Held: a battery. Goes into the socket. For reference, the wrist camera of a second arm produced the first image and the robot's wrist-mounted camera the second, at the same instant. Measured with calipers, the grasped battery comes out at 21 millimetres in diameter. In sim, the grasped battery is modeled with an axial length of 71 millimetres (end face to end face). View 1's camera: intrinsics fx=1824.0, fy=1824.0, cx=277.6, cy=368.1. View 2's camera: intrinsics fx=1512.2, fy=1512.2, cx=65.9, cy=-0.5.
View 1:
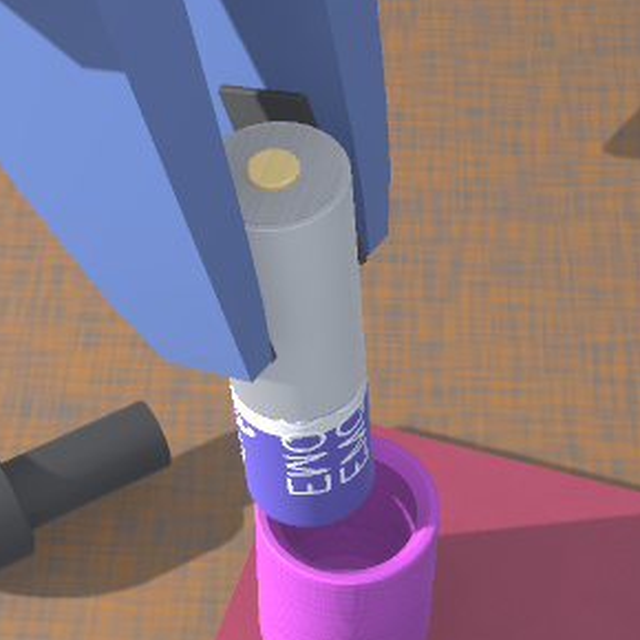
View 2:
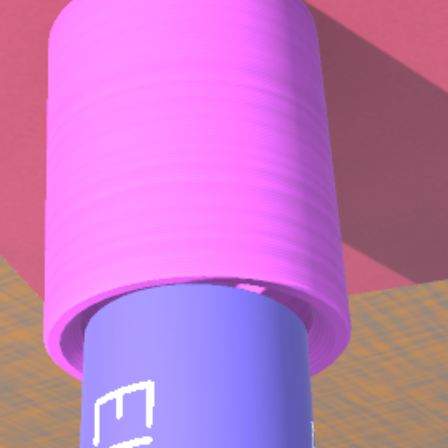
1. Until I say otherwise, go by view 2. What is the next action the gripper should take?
Swing the battery's rear end 3.8° to the far side, pivoting on its tip. Shift the battery 7.3 mm to the far side. Then guide it straight in.
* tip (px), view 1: [310, 475]
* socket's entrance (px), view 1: [347, 504]
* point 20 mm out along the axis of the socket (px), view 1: [349, 432]
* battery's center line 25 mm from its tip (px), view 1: [298, 380]
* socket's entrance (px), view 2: [196, 343]
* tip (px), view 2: [195, 336]
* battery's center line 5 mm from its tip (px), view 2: [196, 385]
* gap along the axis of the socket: 2.6 mm
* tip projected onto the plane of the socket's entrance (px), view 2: [194, 311]
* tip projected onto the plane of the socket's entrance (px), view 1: [310, 484]
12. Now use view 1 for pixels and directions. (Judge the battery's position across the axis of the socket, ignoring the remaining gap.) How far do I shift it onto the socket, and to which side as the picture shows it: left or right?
6.2 mm to the right
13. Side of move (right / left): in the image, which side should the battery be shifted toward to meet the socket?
Right
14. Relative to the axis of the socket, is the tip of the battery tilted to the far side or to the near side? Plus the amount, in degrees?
0.5° to the near side
